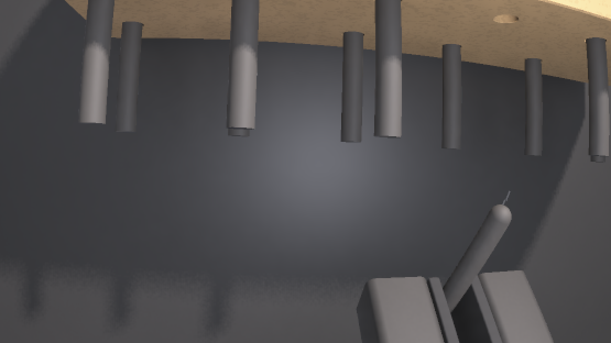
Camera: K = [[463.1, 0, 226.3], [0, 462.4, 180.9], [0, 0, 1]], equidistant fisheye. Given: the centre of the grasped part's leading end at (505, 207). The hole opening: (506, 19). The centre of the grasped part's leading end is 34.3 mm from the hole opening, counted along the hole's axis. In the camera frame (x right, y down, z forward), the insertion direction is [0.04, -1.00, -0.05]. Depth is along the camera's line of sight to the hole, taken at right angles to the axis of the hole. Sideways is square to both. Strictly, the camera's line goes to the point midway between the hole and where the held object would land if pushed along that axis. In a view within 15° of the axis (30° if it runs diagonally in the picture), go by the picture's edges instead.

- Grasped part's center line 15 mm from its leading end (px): (466, 270)
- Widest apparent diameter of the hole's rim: 25 px
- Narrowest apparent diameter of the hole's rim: 8 px
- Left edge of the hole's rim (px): (493, 19)
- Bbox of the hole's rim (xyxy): [493, 15, 518, 23]
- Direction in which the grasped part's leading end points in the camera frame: [0.23, -0.83, -0.50]
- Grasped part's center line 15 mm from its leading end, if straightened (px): (496, 289)
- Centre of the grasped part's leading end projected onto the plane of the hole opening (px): (506, 19)
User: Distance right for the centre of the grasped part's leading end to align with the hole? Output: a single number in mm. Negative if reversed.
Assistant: -0.1
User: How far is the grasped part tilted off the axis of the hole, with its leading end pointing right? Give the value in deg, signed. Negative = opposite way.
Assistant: 25
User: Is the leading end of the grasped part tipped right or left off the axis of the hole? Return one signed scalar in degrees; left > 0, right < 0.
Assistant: -25
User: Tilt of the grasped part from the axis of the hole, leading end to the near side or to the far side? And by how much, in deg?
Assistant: Near side, 17 degrees
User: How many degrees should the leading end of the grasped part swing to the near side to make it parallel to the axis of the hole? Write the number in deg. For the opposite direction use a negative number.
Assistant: -17
